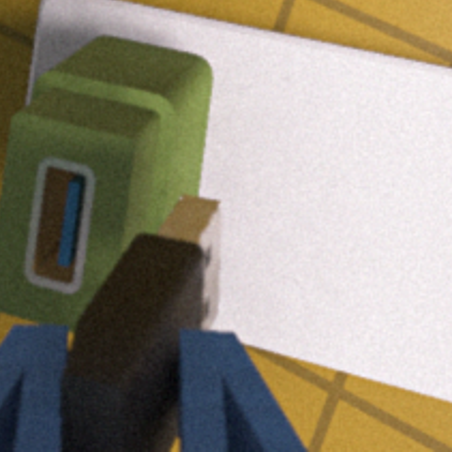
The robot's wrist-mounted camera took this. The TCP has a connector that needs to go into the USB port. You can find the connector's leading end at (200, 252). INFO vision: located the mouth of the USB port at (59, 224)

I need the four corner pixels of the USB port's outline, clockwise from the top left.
(46, 164), (87, 175), (72, 285), (31, 274)
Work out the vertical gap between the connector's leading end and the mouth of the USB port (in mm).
10 mm
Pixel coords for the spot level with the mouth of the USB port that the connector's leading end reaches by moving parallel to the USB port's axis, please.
(219, 219)
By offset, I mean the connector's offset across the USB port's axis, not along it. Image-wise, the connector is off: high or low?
High
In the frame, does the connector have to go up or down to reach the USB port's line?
It has to go down in the frame.
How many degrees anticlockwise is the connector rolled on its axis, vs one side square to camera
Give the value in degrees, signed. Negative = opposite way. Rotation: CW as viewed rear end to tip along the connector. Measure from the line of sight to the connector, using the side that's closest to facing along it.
27
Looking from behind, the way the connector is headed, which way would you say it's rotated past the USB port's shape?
Counterclockwise.
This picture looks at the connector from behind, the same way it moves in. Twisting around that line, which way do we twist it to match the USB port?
Clockwise.
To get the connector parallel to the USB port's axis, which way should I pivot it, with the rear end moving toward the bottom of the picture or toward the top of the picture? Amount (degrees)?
Up, 5°
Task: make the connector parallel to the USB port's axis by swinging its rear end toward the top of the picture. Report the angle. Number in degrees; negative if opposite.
5
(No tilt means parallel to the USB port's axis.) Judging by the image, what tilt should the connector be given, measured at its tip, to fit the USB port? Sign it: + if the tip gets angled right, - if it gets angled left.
-3°
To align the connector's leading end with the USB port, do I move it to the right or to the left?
Left
